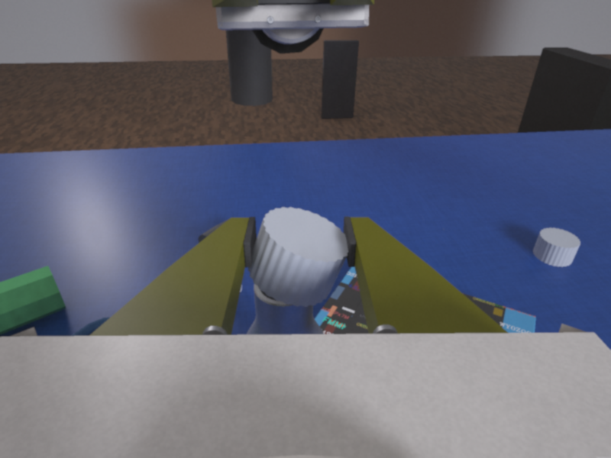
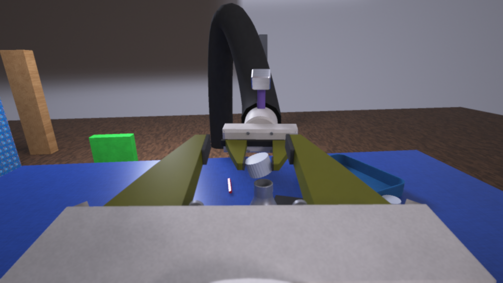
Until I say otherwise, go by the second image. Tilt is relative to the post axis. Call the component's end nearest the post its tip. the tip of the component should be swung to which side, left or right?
left
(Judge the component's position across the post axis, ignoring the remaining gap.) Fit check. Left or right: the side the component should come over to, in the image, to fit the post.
Right
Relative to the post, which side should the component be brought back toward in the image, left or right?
Right
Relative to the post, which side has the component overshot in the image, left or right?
Left
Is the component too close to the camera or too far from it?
Too far
